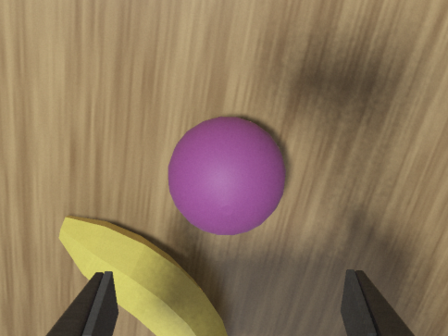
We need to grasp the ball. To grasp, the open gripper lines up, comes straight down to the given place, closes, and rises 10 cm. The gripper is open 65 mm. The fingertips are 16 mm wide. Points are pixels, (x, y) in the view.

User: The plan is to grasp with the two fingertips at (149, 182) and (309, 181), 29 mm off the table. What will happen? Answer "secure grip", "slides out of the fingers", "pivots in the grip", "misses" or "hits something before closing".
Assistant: secure grip
